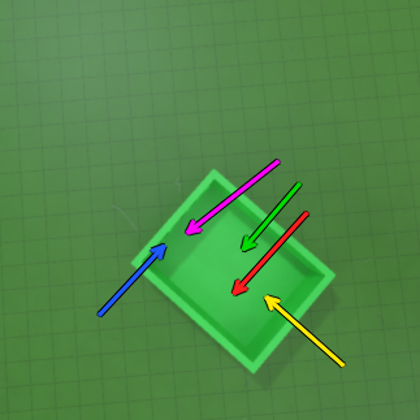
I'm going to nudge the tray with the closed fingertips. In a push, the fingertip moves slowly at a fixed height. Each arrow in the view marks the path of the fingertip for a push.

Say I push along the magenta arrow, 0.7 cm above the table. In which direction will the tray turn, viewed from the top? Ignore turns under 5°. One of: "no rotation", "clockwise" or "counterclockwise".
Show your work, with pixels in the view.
The push goes from [277, 161] to [188, 232].
In the view, it goes mostly left.
The center of mass is at [230, 265].
The push's line passes above the center of mass.
Pushing left, above the center of mass, turns it counterclockwise.
Answer: counterclockwise
